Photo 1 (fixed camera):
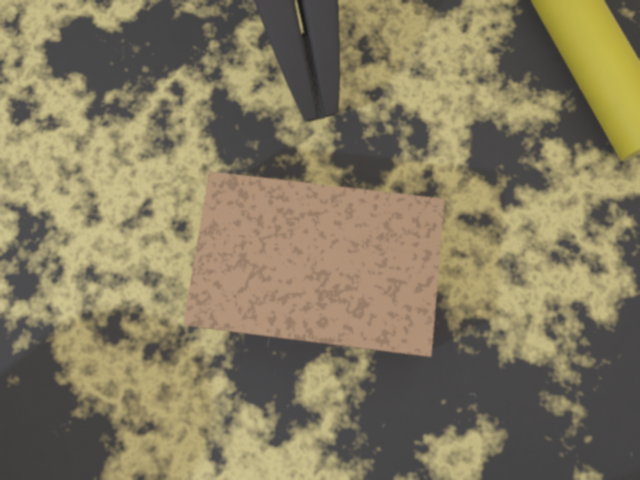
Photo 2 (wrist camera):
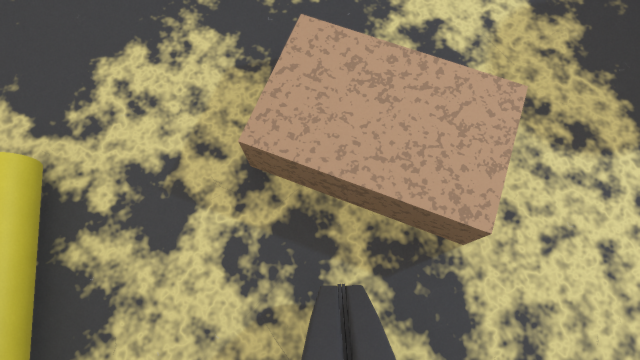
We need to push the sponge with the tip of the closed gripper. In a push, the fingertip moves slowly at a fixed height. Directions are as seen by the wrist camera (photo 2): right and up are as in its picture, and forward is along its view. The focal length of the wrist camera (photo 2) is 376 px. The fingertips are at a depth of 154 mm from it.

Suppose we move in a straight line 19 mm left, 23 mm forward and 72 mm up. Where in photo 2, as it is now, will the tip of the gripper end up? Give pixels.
[297, 126]

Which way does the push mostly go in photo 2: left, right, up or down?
up

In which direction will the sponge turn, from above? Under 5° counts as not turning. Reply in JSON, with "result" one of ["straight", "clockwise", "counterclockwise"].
{"result": "clockwise"}

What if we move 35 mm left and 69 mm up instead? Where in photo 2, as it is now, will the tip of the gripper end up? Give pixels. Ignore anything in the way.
[255, 123]

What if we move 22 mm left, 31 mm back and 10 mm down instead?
[278, 352]

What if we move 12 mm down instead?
[340, 321]
